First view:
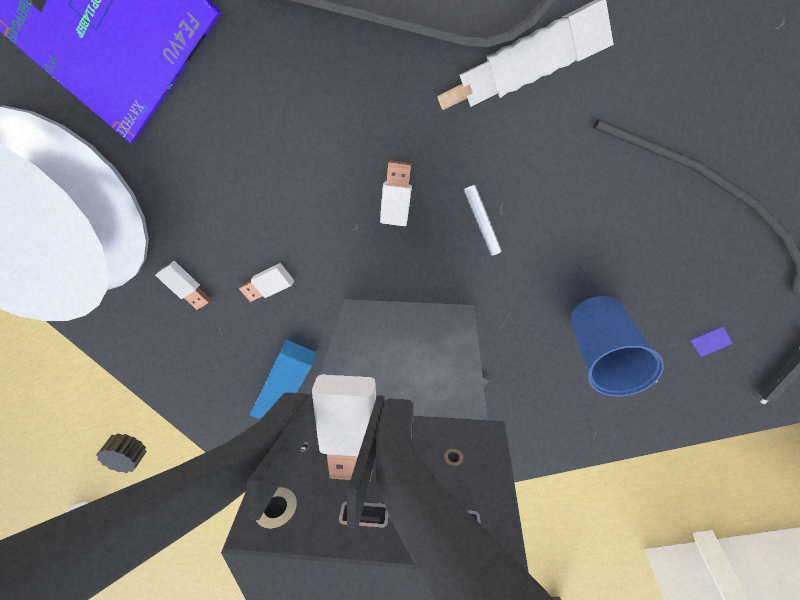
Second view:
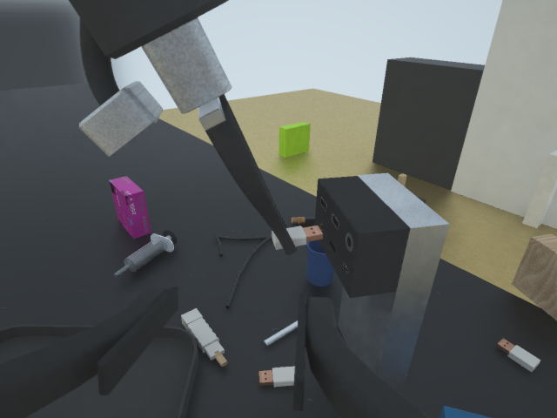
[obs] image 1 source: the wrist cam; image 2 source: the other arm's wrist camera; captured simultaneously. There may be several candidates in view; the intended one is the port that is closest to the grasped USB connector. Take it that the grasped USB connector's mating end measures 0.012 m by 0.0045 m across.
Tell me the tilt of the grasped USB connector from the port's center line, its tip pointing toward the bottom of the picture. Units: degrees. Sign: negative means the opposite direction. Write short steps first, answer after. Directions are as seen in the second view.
Tip at [320, 232]
30 mm back along its center line: [279, 239]
If it were straight, that would be at [279, 236]
The difference has a component of 3.1 px toward the bottom of the picture
At about 1.44 px/mm, that's 3.1 / 1.44 = 2.2 mm
Its rear end leans asin(2.2 / 30) = 4° that way, so its tip points toward the top of the picture
Final answer: -4
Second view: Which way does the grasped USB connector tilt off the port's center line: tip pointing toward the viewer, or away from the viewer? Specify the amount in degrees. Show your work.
If it were straight, the grasped USB connector would be seen about 73° from end-on
It's seen about 76° from end-on
Its rear end leans 76 - 73 = 3° away from the viewer, so its tip points toward the viewer
Final answer: Toward, 3°
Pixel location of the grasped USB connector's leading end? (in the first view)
[351, 473]
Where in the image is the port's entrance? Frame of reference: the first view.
[364, 514]
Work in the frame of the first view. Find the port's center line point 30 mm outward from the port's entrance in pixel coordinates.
[358, 452]
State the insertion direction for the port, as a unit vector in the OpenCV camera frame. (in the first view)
[0.00, 0.82, 0.57]
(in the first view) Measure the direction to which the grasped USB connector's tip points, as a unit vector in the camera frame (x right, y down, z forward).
[0.00, 0.87, 0.50]
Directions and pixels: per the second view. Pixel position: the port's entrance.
[335, 221]
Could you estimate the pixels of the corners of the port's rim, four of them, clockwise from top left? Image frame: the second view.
[332, 214], [338, 222], [337, 228], [332, 220]
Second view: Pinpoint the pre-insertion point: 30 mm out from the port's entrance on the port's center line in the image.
[294, 225]
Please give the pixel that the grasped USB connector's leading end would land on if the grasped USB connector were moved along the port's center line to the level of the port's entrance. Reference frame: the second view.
[336, 230]
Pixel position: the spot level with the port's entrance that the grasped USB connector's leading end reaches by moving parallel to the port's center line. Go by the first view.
[354, 496]
